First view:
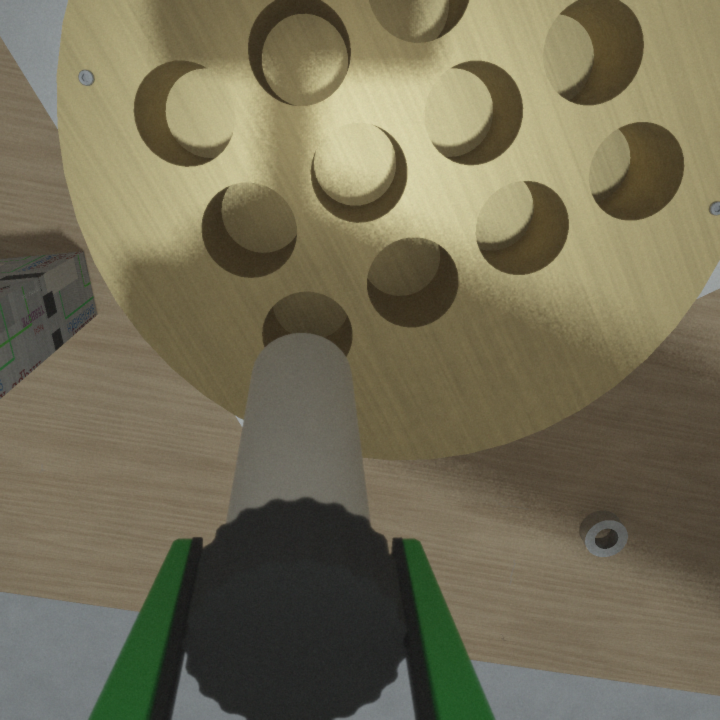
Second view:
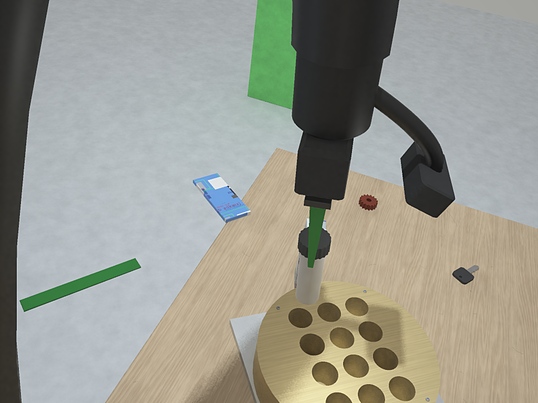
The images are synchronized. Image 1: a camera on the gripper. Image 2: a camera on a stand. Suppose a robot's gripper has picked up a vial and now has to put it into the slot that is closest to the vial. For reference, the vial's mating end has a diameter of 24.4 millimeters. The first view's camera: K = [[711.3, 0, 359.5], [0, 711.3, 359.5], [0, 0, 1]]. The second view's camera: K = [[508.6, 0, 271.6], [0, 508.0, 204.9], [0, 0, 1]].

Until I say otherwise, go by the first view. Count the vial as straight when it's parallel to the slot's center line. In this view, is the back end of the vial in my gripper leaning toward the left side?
No
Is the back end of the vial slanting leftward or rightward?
It slants rightward.
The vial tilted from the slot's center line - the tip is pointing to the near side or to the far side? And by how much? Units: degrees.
4° to the near side
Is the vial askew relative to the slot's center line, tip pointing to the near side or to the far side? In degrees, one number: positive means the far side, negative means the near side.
-4
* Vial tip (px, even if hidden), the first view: (302, 377)
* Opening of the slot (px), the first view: (307, 335)
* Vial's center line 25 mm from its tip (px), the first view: (300, 427)
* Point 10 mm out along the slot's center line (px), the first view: (306, 346)
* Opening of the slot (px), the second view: (300, 317)
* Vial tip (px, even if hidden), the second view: (307, 295)
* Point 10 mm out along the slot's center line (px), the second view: (301, 312)
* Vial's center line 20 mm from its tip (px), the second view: (308, 283)
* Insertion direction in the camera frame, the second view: [-0.13, 0.76, 0.64]
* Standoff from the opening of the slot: 37 mm
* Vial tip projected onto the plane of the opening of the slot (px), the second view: (301, 317)
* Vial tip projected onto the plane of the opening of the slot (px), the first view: (307, 332)
